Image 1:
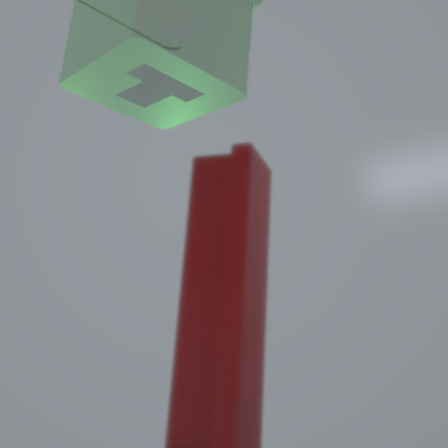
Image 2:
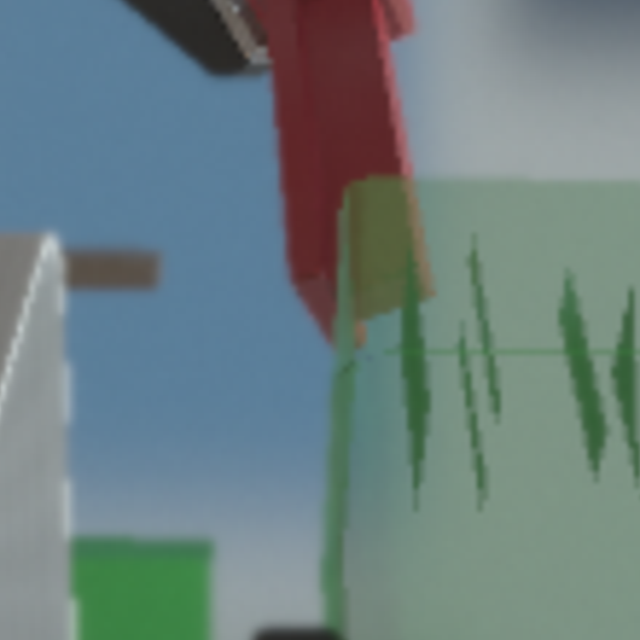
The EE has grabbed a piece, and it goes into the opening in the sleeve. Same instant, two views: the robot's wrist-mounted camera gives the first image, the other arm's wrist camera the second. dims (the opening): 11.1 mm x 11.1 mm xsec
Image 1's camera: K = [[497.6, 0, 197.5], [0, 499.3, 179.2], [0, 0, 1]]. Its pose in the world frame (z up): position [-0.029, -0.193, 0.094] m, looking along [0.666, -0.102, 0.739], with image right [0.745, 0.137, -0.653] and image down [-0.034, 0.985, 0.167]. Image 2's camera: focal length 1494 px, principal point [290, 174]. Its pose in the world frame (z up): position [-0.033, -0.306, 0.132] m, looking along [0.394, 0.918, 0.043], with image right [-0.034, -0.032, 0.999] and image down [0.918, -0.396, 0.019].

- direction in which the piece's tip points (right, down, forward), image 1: [0.09, -0.93, 0.35]
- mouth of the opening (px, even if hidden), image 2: [484, 290]
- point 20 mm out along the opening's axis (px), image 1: [135, 225]

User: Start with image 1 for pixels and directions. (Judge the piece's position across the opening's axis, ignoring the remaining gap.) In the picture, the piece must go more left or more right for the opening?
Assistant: More left
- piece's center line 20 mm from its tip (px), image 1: [219, 299]

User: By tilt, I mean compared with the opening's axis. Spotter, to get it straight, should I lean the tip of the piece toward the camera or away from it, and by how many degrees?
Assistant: Toward the camera, 3°

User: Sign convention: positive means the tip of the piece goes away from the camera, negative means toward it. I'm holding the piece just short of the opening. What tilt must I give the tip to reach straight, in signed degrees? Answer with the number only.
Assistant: -3
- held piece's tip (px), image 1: [229, 158]
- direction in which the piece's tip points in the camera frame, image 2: [0.06, 0.68, -0.74]
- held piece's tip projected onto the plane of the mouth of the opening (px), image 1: [233, 102]

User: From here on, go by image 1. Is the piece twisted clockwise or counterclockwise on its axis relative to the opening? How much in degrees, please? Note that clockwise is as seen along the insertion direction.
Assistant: clockwise, 24 degrees

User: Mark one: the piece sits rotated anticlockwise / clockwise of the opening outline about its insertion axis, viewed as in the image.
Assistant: clockwise
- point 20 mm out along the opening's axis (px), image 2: [454, 114]
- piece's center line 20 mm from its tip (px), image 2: [346, 136]
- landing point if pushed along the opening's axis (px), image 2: [376, 387]
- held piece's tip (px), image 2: [369, 303]
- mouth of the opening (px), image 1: [152, 91]

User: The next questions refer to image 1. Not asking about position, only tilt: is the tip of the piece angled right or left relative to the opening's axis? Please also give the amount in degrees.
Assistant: 0 degrees
